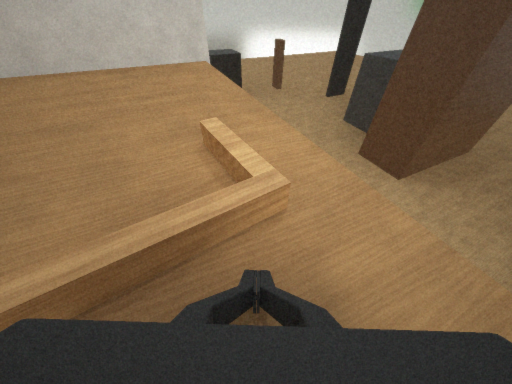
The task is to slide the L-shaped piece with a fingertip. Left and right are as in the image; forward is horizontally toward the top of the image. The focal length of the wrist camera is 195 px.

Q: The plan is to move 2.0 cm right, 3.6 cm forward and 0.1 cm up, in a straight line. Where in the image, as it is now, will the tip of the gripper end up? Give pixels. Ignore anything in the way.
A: (286, 224)

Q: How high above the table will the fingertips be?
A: 0.9 cm

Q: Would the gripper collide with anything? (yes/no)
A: no
